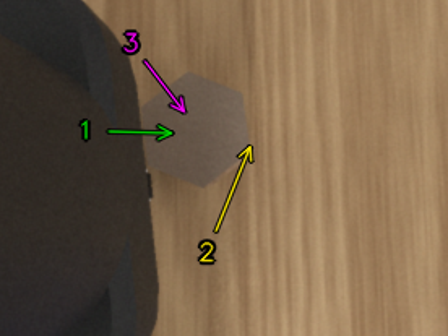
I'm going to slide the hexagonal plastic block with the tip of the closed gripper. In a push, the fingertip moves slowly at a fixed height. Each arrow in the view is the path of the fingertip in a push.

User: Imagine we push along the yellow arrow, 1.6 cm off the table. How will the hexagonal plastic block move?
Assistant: It slides, and turns counterclockwise by about 25° (seen from above).
